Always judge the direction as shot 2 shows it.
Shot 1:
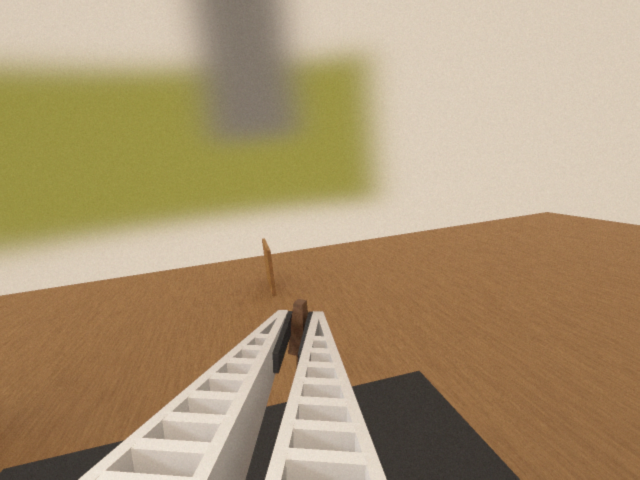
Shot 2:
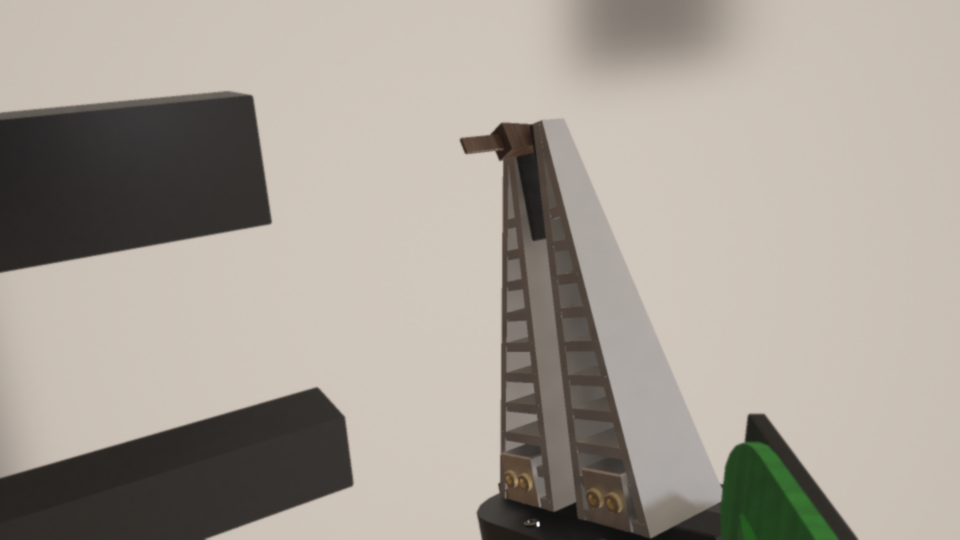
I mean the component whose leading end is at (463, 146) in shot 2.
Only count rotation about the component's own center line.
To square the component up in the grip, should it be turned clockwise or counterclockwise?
Clockwise
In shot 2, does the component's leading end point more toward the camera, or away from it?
Toward
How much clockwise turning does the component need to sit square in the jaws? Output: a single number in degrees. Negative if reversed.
17
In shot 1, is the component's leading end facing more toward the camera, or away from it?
Away
